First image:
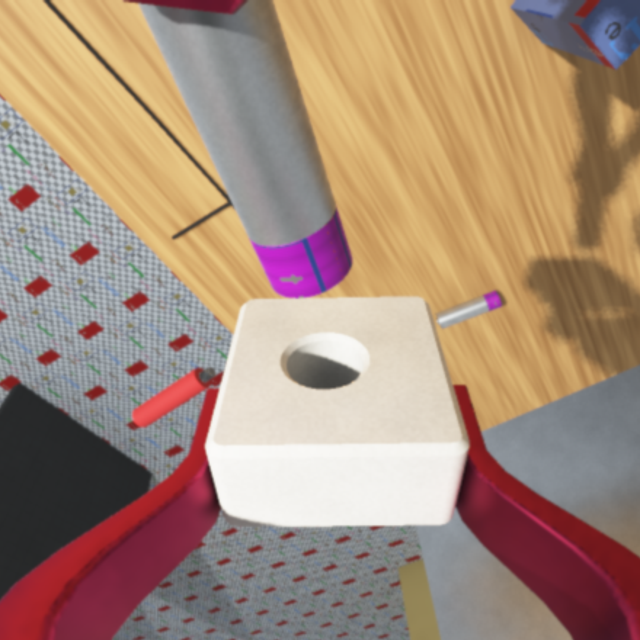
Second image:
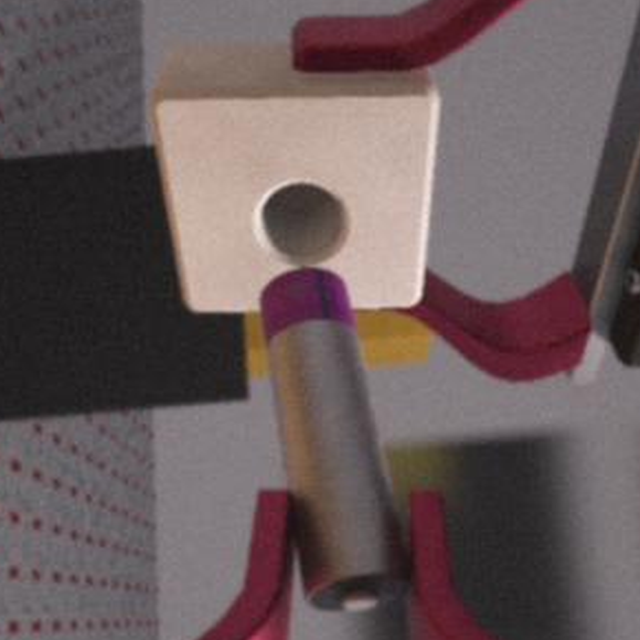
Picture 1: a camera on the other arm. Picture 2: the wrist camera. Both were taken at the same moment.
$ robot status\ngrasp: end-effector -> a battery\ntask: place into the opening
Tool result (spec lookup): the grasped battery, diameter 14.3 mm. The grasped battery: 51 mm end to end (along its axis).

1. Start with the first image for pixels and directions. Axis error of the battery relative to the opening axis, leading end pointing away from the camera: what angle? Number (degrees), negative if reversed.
7

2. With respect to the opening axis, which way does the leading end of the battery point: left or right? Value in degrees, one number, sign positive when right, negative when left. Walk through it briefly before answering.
Leading end at (311, 271)
30 mm back along its center line: (239, 85)
If it were straight, that would be at (302, 67)
The difference has a component of 62.1 px left
At about 7.85 px/mm, that's 62.1 / 7.85 = 7.9 mm
Its rear end leans asin(7.9 / 30) = 15° that way, so its leading end points right
=> 15
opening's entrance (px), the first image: (324, 359)
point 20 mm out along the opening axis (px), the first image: (321, 266)
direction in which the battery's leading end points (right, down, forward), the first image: [0.28, 0.67, 0.69]
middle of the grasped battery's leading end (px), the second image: (303, 296)
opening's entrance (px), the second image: (301, 225)
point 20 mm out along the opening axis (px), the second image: (302, 290)
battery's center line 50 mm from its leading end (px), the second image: (359, 595)
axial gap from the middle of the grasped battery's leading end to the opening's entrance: 19.1 mm
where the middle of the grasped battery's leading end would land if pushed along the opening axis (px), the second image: (302, 233)
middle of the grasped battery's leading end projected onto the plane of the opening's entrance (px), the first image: (316, 359)
